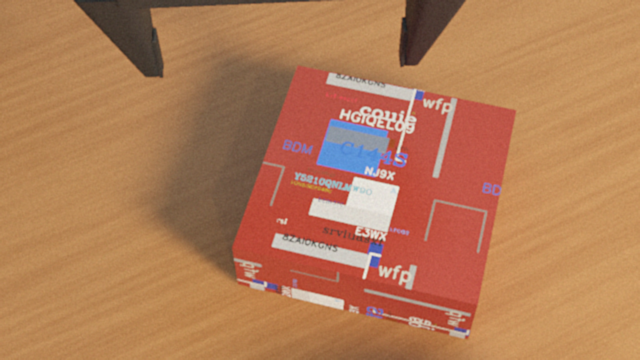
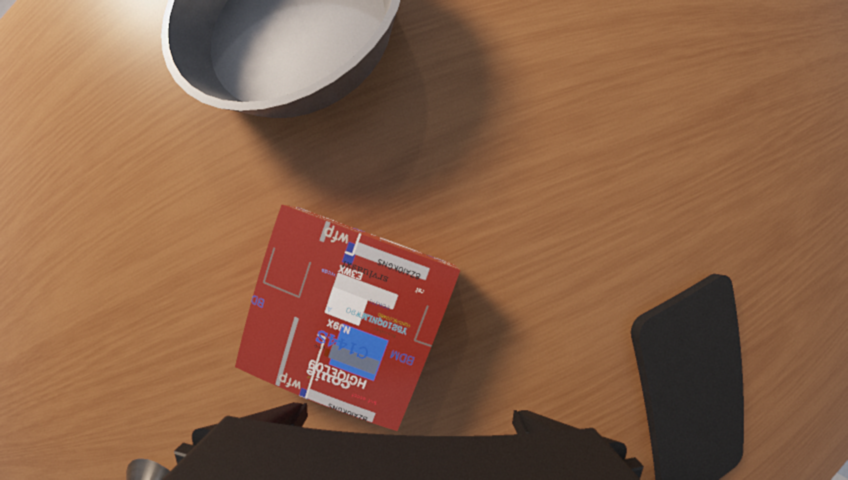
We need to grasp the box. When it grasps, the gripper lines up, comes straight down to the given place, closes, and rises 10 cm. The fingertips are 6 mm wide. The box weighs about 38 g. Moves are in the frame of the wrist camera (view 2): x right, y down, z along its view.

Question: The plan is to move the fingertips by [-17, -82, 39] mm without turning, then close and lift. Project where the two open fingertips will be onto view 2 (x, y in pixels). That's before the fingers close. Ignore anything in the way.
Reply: [292, 198] and [460, 203]

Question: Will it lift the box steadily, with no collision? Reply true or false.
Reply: false
